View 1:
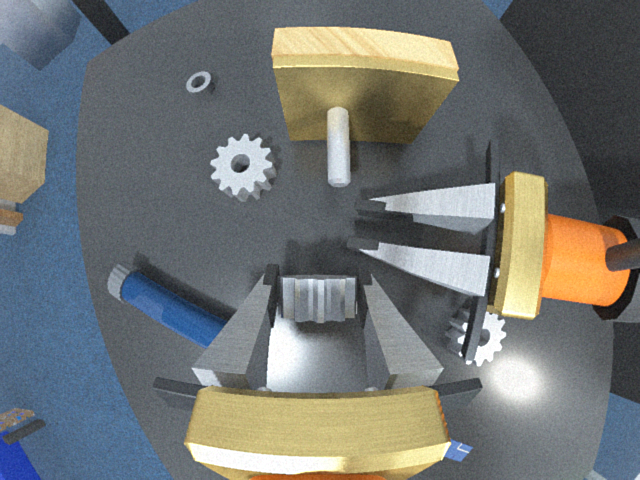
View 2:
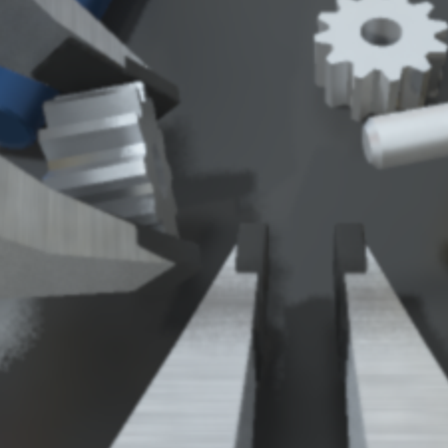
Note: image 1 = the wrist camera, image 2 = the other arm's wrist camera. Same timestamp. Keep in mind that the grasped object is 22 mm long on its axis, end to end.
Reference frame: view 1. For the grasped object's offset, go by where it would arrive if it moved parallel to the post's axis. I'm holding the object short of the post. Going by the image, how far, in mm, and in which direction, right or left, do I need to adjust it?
12 mm, right
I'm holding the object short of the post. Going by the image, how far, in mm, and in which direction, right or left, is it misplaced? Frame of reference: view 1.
12 mm, left
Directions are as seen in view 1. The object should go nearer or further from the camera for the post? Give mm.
Nearer, 10 mm.
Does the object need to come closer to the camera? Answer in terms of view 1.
Yes.
